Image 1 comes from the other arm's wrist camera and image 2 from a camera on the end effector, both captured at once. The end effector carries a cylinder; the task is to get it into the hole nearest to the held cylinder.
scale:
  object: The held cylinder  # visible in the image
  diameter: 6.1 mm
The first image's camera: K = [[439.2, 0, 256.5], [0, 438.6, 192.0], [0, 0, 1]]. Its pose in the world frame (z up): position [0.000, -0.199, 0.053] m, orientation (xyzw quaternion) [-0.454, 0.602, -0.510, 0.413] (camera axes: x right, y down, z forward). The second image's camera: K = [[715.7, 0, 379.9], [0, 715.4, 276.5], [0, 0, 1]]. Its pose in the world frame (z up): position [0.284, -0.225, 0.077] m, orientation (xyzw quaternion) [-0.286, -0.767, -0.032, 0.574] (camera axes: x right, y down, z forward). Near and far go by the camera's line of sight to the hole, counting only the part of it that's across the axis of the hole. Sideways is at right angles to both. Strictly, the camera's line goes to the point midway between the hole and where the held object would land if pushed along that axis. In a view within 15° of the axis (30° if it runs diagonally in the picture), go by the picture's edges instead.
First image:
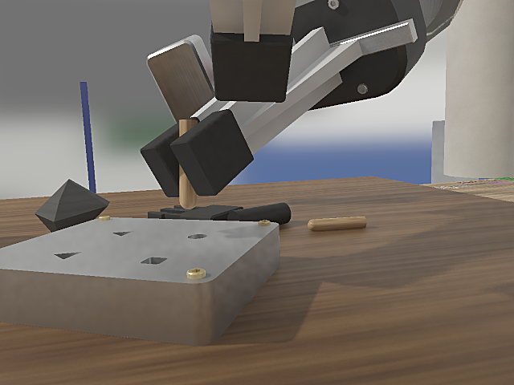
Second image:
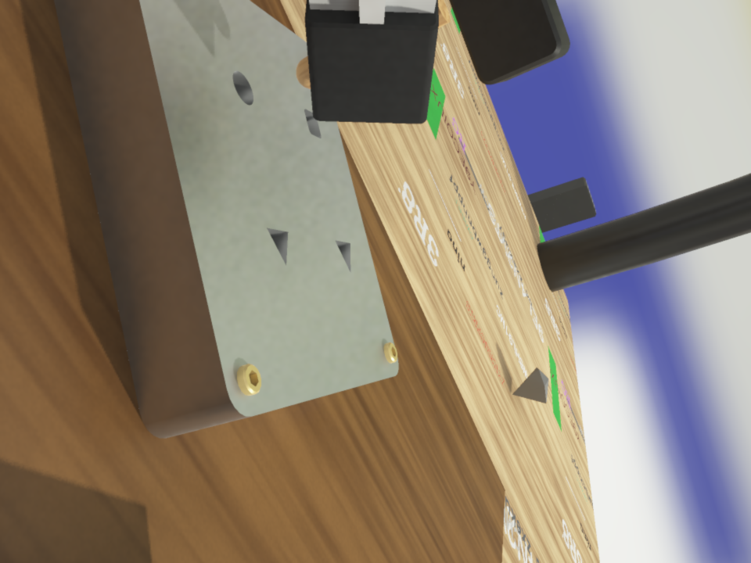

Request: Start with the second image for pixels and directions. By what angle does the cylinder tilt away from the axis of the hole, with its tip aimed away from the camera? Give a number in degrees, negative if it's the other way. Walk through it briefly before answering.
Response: Tip at (299, 79)
30 mm back along its center line: (439, 7)
If it were straight, that would be at (445, 16)
The difference has a component of 1.8 px towards the camera
At about 0.87 px/mm, that's 1.8 / 0.87 = 2.1 mm
Its rear end leans asin(2.1 / 30) = 4° that way, so its tip points away from the camera
So: +4
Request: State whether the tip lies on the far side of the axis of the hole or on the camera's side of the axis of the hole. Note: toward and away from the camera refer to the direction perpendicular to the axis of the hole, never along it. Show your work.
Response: The second image: tip at (299, 79), hole at (243, 88)
The first image: tip at (188, 209), hole at (197, 236)
Let g be the gap along the axis, d the offset away from the second image's camera, and s the offset downward in the second image
s ≈ 2.6 mm
In the second image it looks 10.3 mm out along the axis: 0.91 g + 0.42 d = 10.3
In the first image it looks 9.6 mm out along the axis: 0.97 g - 0.23 d = 9.6
Solving: g = 10.4 mm, d = 2.0 mm
So: Far side
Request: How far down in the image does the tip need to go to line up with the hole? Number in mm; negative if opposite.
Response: -2.6
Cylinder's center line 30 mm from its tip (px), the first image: (188, 122)
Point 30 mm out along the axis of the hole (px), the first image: (192, 152)
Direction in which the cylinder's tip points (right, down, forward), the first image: [-0.01, 1.00, 0.06]
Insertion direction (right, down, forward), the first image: [0.03, 0.99, 0.14]
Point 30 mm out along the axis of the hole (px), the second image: (383, 26)
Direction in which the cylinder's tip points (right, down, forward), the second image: [-0.86, 0.30, 0.42]
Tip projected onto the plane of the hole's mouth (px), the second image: (253, 99)
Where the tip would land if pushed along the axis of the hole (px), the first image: (190, 238)
